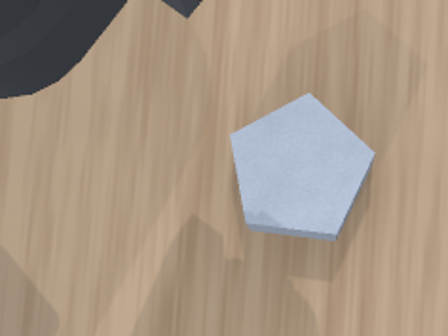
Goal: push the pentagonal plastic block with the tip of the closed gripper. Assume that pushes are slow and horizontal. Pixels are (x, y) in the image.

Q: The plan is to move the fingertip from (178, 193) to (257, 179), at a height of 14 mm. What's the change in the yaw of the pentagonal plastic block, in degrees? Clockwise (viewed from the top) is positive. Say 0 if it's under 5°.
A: 0
